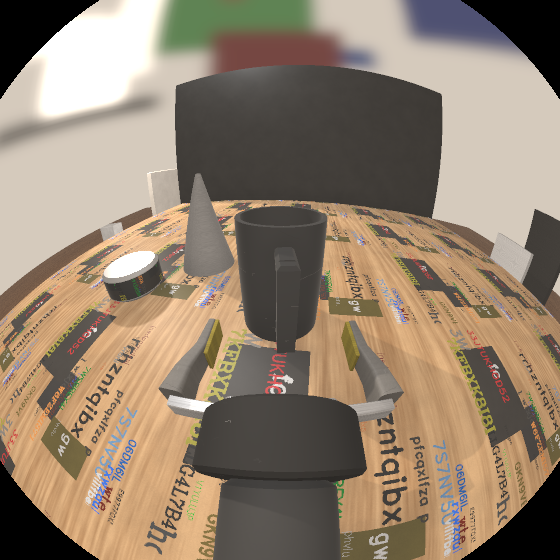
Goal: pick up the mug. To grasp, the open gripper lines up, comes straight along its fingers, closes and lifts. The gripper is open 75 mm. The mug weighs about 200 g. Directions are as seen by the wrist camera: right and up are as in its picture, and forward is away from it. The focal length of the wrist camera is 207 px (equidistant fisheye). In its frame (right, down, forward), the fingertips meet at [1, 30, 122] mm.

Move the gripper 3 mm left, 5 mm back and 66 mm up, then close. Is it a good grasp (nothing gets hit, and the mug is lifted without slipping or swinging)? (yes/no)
no
